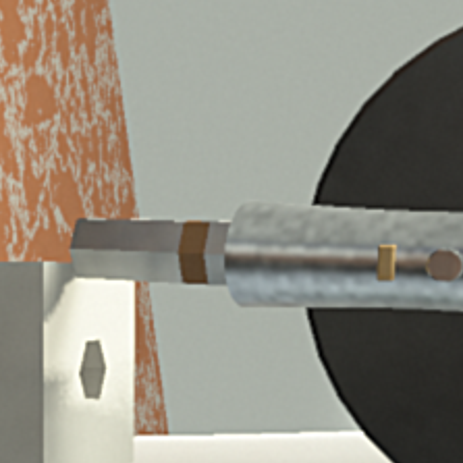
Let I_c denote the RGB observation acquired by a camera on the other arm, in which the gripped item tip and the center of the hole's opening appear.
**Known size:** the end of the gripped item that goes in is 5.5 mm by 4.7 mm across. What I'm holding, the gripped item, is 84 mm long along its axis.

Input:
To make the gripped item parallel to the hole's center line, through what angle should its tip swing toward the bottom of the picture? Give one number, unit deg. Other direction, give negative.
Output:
2
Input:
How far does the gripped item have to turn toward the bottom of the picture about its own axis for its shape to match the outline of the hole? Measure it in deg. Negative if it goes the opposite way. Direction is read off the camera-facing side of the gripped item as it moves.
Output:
-3
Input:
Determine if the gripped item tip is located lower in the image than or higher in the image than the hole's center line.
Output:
Higher
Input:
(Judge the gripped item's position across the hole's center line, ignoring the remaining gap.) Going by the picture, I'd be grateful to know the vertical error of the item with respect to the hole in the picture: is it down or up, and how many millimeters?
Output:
Up, 10.0 mm
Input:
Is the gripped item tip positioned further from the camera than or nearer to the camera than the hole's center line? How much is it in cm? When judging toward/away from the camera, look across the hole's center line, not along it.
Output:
Nearer, 0.47 cm
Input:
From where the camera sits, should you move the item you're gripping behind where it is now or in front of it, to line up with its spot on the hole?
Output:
Behind
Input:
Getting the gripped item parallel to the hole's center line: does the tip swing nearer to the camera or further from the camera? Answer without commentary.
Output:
Further
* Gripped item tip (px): (81, 247)
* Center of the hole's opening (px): (93, 370)
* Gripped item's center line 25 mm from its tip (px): (414, 259)
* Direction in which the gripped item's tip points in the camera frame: [-0.89, -0.04, 0.45]
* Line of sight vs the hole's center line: 67°
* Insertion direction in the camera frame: [-0.88, 0.00, 0.48]
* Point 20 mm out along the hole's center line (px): (338, 382)
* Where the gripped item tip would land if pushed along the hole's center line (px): (71, 247)
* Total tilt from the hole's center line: 3°
